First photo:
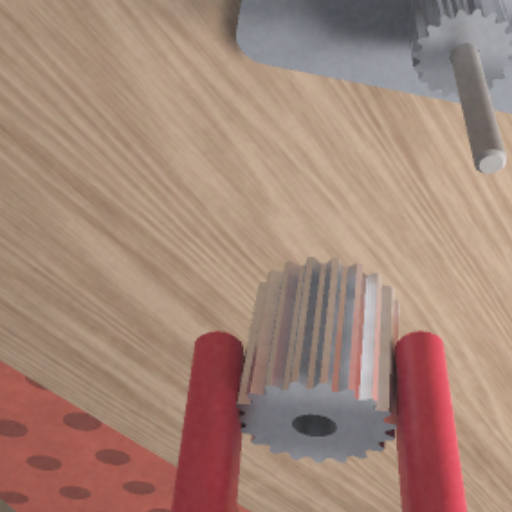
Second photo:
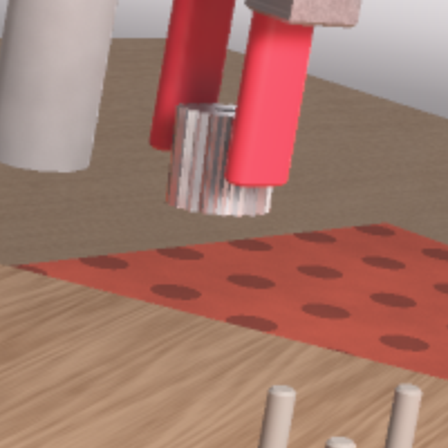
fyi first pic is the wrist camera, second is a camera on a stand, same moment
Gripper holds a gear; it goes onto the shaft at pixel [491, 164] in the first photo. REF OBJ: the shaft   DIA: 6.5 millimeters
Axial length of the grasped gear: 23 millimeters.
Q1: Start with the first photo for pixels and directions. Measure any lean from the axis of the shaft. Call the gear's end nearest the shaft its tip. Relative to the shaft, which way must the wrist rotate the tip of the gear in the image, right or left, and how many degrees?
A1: Left, 5.0 degrees
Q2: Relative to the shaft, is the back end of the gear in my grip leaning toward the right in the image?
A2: No
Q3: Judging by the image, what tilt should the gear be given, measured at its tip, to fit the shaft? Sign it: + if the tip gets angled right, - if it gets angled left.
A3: -5.0°
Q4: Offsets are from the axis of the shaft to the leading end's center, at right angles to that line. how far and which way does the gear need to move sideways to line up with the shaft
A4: 33.1 mm right
